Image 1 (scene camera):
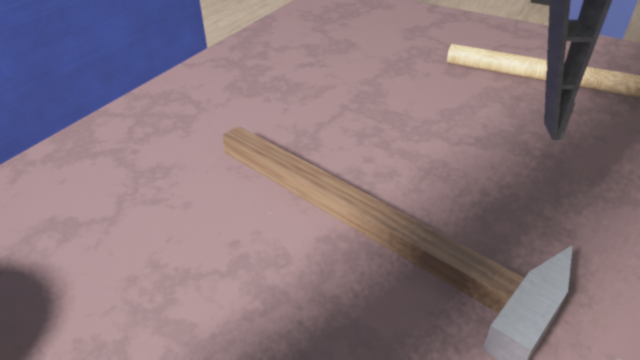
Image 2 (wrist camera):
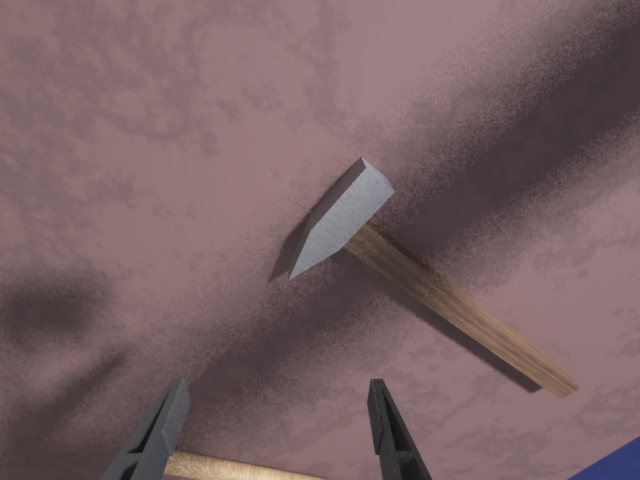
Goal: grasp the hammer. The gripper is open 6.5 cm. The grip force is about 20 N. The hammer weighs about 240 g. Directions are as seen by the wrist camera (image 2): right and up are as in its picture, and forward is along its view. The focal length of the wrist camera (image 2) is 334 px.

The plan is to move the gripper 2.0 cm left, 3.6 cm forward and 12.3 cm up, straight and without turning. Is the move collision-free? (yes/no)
yes

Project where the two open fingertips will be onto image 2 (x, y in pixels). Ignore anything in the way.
(175, 93) and (314, 96)

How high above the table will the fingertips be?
1.1 cm

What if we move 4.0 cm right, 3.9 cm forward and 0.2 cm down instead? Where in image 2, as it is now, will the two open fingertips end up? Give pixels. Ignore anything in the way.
(304, 358) and (439, 359)

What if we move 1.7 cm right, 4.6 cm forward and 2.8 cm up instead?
(258, 293) and (388, 294)

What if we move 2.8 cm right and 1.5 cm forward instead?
(271, 374) and (431, 374)

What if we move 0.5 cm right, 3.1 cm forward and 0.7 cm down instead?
(226, 374) and (369, 374)
